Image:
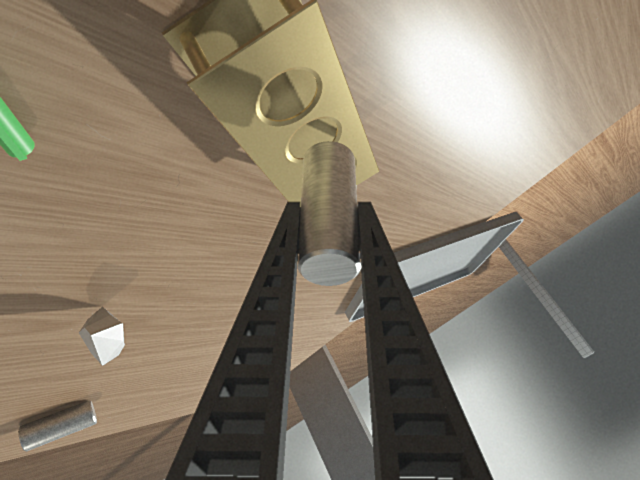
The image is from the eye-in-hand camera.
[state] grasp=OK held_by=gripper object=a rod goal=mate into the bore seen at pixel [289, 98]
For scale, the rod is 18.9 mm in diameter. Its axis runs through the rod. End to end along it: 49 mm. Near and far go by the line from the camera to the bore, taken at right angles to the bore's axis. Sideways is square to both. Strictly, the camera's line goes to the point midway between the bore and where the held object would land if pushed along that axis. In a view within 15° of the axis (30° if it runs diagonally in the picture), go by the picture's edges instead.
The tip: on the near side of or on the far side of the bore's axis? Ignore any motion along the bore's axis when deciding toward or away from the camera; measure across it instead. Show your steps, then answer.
Tip at (329, 159), bore at (289, 98)
Gap along the axis ≈ 16.0 mm
Pushed straight in, it lands at (310, 129)
Its miss has a component of 37.3 px to the far side
Scale that way ≈ 1.82 px/mm
Offset = 37.3 / 1.82 = 20.5 mm
Answer: Far side
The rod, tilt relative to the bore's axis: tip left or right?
Right
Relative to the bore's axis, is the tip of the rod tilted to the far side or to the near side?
Far side
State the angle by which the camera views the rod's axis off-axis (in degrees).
42 deg
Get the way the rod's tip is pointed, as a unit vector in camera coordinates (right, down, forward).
[0.01, -0.78, 0.62]
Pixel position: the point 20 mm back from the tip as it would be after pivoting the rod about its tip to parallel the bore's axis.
(354, 200)
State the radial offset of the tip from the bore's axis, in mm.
20.5 mm
